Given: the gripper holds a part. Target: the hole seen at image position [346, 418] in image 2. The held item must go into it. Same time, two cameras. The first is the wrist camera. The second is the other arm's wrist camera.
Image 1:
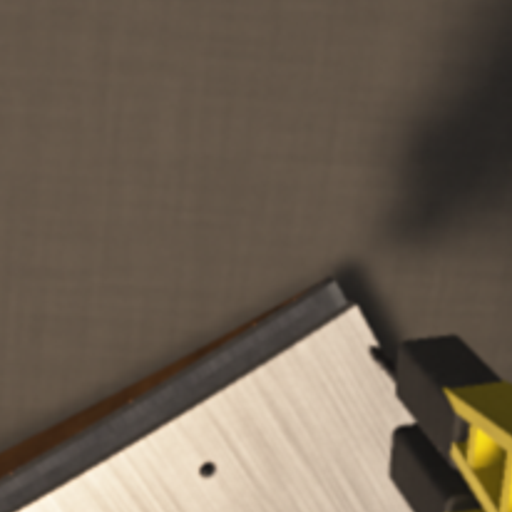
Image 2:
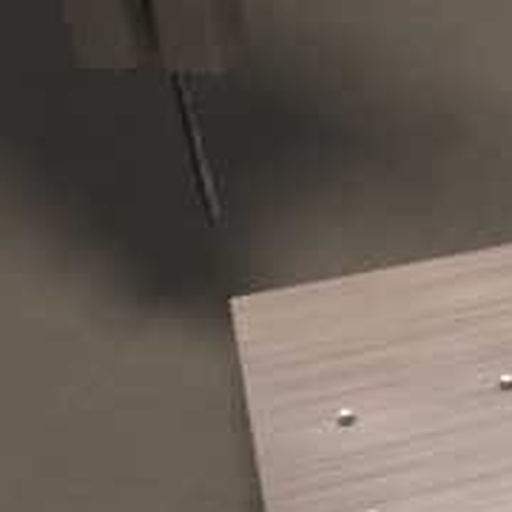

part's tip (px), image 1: (369, 345)
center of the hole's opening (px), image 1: (208, 470)
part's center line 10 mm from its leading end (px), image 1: (394, 372)
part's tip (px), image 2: (216, 228)
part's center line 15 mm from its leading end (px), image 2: (190, 121)
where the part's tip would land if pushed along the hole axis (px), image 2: (232, 307)
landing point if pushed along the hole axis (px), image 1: (343, 314)
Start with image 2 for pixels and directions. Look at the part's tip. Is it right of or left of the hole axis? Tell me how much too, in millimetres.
10.9 mm left
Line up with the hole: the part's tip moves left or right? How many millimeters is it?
10.9 mm right
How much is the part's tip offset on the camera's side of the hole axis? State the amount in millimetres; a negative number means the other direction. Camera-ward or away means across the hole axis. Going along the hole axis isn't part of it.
-29.1
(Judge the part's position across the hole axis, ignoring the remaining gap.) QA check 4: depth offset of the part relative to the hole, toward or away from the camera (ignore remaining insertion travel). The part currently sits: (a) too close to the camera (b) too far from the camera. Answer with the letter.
b
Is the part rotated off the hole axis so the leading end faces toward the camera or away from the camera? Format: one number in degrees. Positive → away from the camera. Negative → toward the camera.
-1
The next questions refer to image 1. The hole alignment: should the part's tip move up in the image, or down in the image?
down
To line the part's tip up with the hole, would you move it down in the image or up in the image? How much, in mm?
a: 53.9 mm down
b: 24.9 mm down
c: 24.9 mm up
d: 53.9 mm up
b
